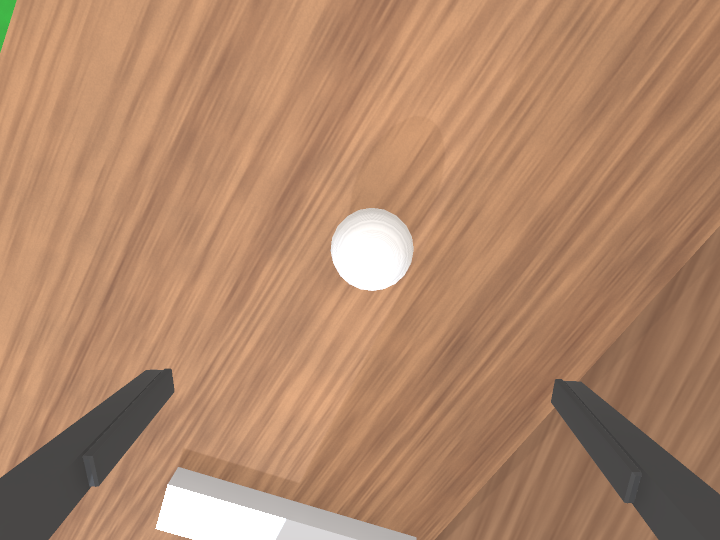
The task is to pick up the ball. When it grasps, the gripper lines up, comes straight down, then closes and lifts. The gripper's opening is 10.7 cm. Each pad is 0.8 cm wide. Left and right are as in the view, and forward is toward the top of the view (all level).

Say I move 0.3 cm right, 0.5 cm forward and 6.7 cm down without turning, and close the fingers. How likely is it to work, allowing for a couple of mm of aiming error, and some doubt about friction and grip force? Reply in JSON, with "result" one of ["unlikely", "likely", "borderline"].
{"result": "unlikely"}

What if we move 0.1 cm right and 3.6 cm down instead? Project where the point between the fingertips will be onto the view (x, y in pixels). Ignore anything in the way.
(365, 329)

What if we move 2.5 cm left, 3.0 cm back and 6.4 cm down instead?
(310, 363)
